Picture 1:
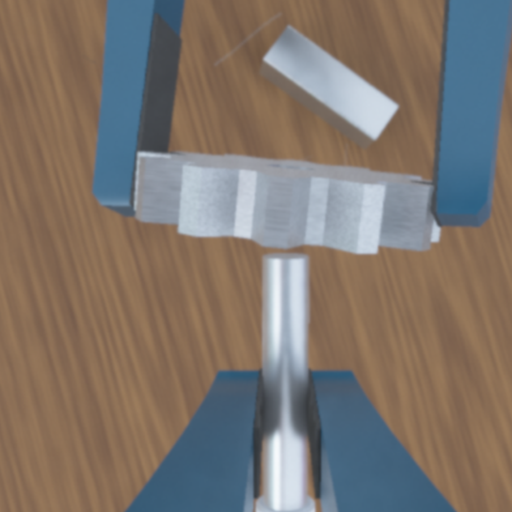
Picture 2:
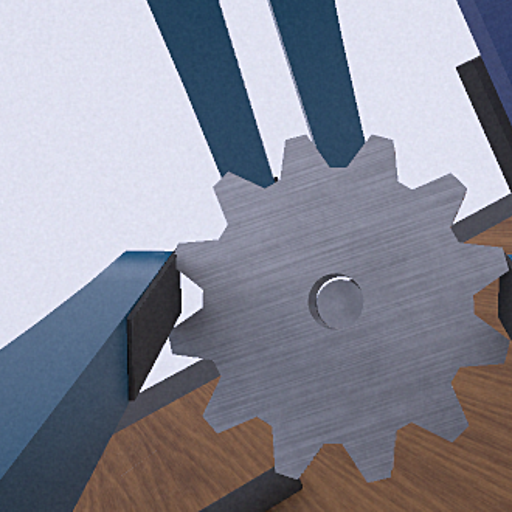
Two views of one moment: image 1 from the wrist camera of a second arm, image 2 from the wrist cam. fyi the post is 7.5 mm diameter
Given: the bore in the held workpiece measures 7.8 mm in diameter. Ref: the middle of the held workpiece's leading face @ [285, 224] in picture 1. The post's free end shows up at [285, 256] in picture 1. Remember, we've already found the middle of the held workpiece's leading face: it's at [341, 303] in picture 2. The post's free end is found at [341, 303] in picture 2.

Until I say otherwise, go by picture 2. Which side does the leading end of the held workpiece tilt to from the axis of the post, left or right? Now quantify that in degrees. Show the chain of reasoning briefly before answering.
Leading end at [341, 303]
10 mm back along its center line: [335, 301]
If it were straight, that would be at [342, 301]
The difference has a component of 7.4 px left
At about 7.21 px/mm, that's 7.4 / 7.21 = 1.0 mm
Its tail end leans asin(1.0 / 10) = 6° that way, so its leading end points right
Answer: Right, 6 degrees
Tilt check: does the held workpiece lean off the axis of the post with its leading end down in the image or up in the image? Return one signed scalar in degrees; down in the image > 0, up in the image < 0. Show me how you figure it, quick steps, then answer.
Leading end at [341, 303]
10 mm back along its center line: [335, 301]
If it were straight, that would be at [342, 301]
The difference has a component of 0.3 px up in the image
At about 7.31 px/mm, that's 0.3 / 7.31 = 0.0 mm
Its tail end leans asin(0.0 / 10) = 0° that way
Answer: 0
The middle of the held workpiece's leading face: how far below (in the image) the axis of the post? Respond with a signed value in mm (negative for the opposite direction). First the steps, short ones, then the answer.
Leading end at [341, 303], post at [341, 303]
Gap along the axis ≈ 5.2 mm
Pushed straight on, it lands at [341, 303]
Its miss has a component of 0.1 px up in the image
Scale that way ≈ 6.56 px/mm
Offset = 0.1 / 6.56 = 0.0 mm
Answer: 0.0
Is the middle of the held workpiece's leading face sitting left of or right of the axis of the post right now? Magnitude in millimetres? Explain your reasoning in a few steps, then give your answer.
Leading end at [341, 303], post at [341, 303]
Gap along the axis ≈ 5.2 mm
Pushed straight on, it lands at [341, 303]
Its miss has a component of 0.3 px right
Scale that way ≈ 6.47 px/mm
Offset = 0.3 / 6.47 = 0.0 mm
Answer: 0.0 mm
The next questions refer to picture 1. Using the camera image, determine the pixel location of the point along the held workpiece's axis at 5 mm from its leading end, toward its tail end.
[288, 193]
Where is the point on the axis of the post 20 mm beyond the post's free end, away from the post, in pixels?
[285, 130]
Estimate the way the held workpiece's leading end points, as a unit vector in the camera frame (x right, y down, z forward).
[-0.10, 0.98, 0.18]
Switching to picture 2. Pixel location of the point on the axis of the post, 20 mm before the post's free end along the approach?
[342, 300]
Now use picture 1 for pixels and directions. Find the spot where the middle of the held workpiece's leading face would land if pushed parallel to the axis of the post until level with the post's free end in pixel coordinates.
[285, 256]
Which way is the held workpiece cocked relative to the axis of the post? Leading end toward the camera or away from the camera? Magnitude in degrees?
Away, 2 degrees
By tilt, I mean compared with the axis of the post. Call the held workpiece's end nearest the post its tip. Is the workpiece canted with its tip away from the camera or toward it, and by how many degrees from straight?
Tip away from the camera, 2°
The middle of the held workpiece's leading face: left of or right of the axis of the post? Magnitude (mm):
0.0 mm
